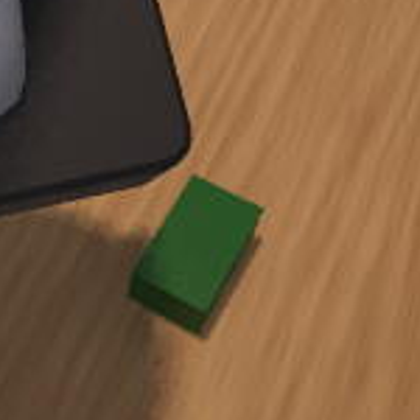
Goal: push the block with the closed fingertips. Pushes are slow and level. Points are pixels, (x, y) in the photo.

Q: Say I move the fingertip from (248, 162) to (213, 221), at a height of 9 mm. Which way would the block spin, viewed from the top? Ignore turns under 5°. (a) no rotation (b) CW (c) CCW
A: a
